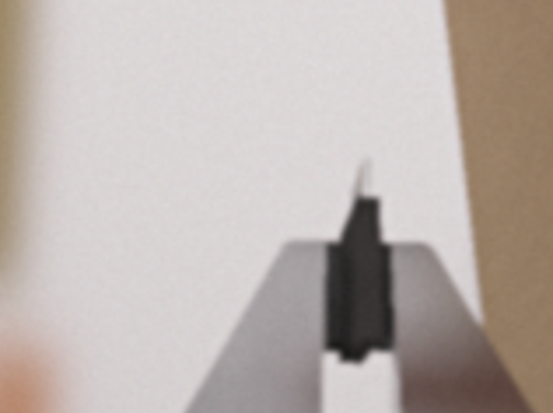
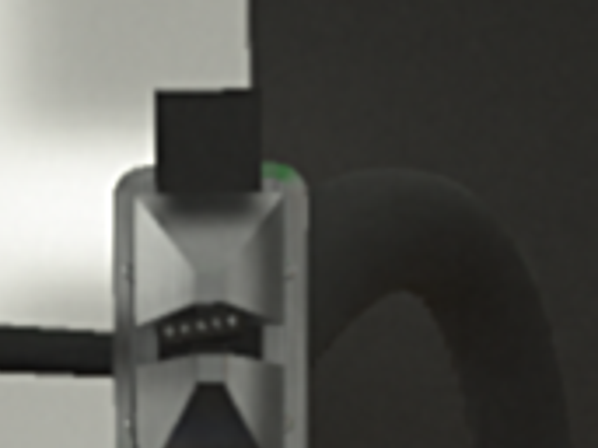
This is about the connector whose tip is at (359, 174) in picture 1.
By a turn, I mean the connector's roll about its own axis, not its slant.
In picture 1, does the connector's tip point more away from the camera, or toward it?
Away

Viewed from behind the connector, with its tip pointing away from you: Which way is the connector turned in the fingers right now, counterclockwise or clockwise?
Clockwise

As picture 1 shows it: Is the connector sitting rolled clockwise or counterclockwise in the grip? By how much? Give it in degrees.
Clockwise, 8°
